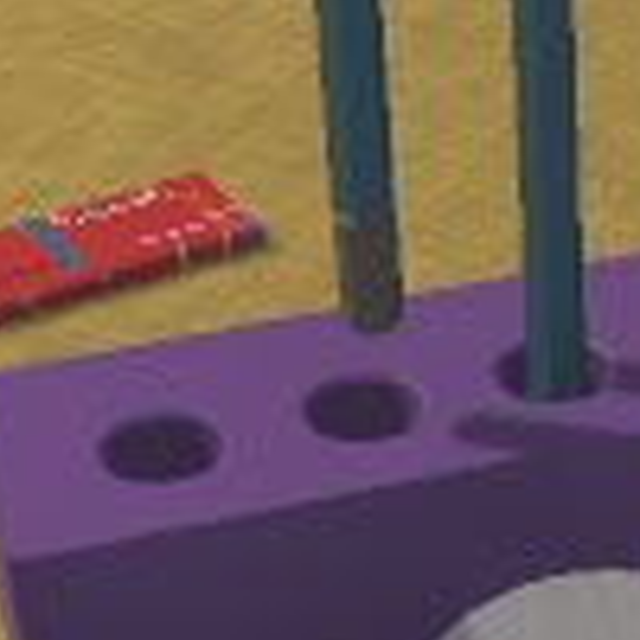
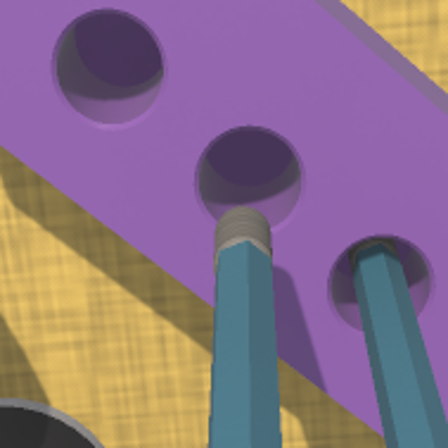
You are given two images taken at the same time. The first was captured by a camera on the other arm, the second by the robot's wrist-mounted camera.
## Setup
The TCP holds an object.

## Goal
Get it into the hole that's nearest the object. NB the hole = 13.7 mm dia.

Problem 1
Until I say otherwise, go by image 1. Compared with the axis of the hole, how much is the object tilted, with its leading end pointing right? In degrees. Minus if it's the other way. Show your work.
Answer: Leading end at (372, 323)
30 mm back along its center line: (354, 79)
If it were straight, that would be at (353, 80)
The difference has a component of 0.8 px right
At about 9.58 px/mm, that's 0.8 / 9.58 = 0.1 mm
Its back end leans asin(0.1 / 30) = 0° that way
So: 0
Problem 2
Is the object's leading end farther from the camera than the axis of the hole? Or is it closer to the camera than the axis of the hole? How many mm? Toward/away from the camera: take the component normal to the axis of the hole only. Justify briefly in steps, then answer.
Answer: Image 1: leading end at (372, 323), hole at (365, 406)
Image 2: leading end at (242, 231), hole at (250, 183)
Let g be the gap along the axis, d the offset away from image 1's camera, and s the offset to the right in image 1
s ≈ 1.6 mm
In image 1 it looks 9.1 mm out along the axis: 0.84 g + 0.54 d = 9.1
In image 2 it looks -1.0 mm across the axis (right is positive): 0.78 d + 0.62 s = -1.0
Solving: g = 12.5 mm, d = -2.6 mm
So: closer, 2.6 mm
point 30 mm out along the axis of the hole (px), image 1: (345, 173)
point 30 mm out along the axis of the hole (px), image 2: (250, 251)
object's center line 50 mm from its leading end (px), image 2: (243, 381)
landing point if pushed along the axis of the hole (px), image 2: (243, 204)
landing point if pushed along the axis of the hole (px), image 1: (380, 416)
